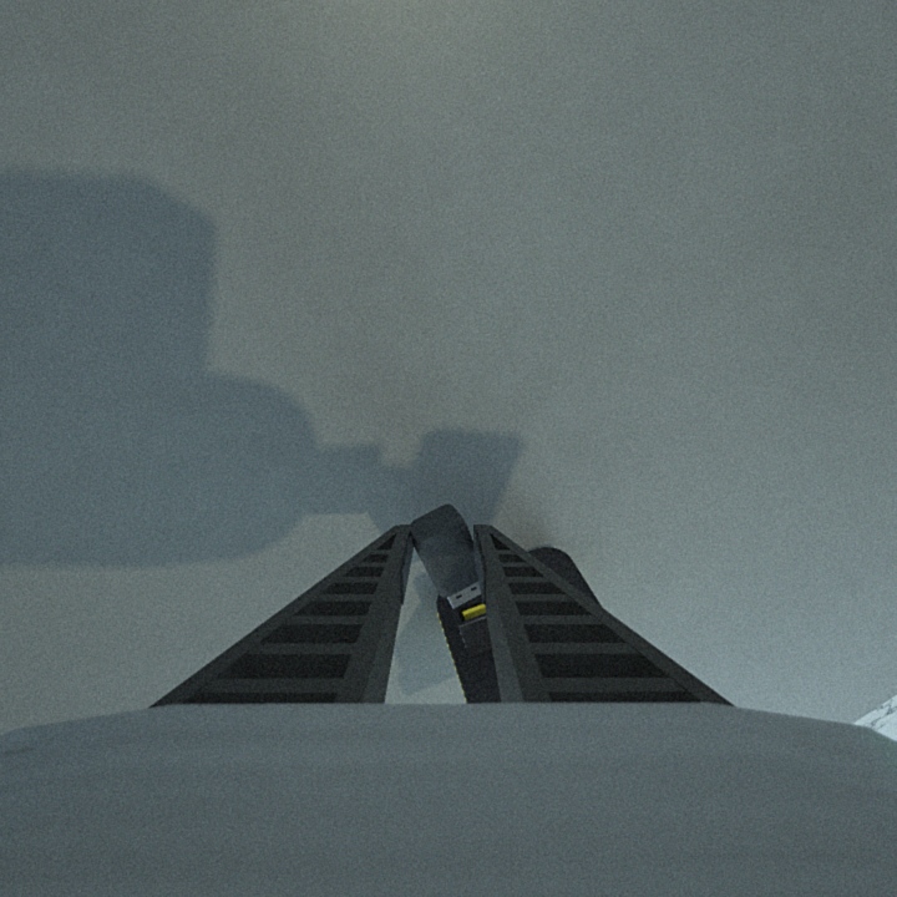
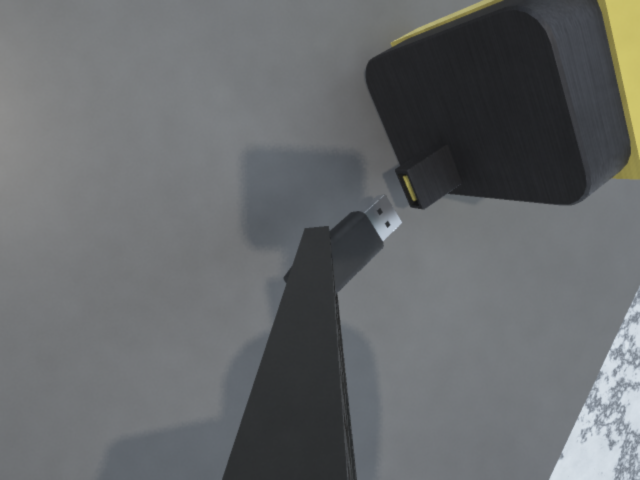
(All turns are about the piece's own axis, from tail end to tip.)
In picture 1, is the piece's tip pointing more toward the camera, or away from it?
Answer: away
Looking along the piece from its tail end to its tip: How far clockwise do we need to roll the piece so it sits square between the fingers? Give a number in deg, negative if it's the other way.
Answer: 24.3
